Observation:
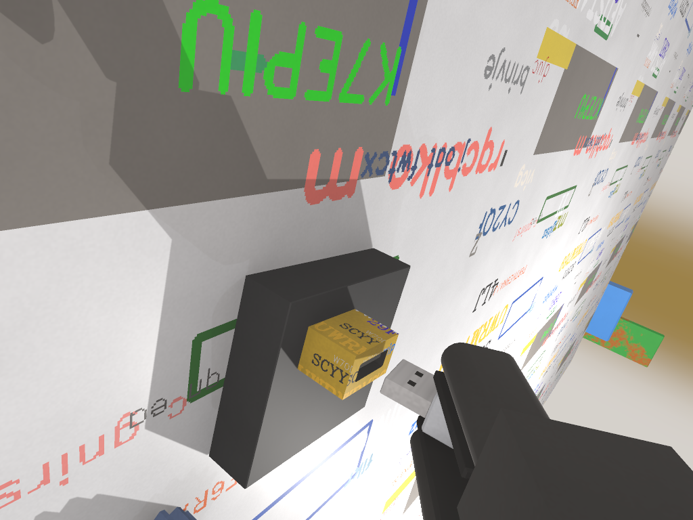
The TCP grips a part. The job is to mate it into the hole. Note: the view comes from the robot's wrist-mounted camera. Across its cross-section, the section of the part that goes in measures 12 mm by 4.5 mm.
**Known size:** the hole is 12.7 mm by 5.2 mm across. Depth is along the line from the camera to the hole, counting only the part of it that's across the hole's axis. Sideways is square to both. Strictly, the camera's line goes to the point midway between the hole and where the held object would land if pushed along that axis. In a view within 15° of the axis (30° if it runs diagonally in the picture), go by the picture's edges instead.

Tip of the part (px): (391, 374)
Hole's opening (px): (372, 365)
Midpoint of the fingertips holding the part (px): (460, 403)
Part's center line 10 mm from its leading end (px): (428, 395)
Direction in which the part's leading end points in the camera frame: [-0.85, -0.40, 0.35]
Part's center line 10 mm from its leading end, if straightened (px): (426, 396)
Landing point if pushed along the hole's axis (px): (376, 365)
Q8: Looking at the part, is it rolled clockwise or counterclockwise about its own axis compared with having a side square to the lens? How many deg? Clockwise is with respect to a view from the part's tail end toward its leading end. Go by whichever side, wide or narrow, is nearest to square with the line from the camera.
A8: 31° counterclockwise
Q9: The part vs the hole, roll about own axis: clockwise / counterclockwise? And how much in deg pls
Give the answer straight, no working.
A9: 0°
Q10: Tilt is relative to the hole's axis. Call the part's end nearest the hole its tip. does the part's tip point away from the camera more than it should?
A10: no
